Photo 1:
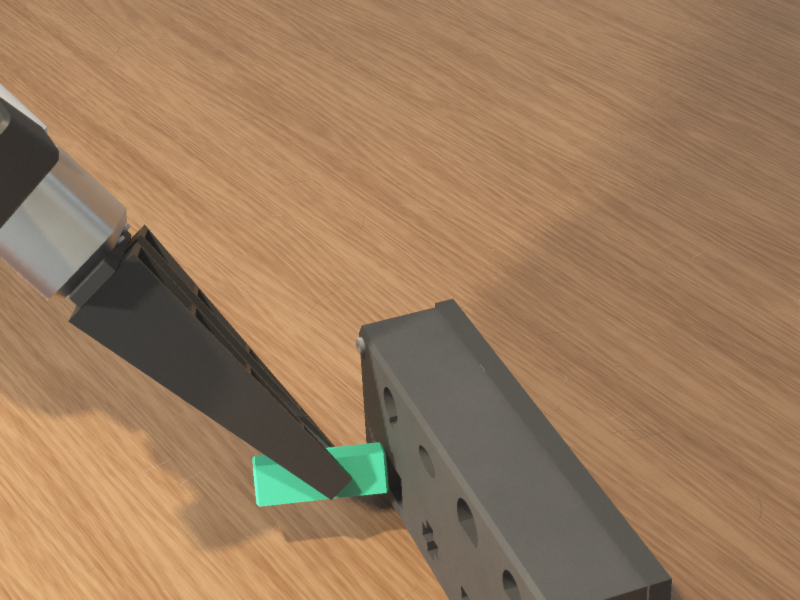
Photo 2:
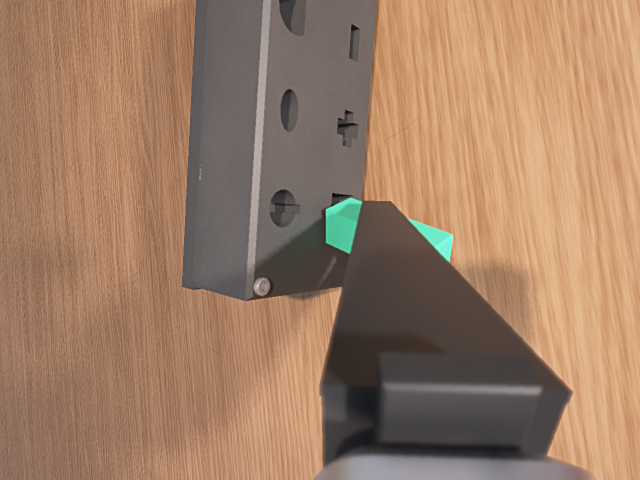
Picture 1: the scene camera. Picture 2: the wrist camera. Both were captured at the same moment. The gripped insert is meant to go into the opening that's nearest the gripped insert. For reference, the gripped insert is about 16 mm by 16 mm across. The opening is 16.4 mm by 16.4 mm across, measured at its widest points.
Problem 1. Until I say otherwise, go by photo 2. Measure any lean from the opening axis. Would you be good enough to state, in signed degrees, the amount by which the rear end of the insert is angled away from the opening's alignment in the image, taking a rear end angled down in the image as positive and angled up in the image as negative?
+14°
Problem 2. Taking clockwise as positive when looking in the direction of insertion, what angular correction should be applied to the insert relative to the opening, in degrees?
22°
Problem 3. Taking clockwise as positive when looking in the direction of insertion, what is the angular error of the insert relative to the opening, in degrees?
-22°
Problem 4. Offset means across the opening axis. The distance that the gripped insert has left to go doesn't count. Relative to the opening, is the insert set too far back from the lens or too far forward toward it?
Too far forward toward the lens, 6.4 mm.
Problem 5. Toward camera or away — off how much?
6.4 mm toward the camera.
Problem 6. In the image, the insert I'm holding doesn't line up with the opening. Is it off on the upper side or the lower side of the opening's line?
lower
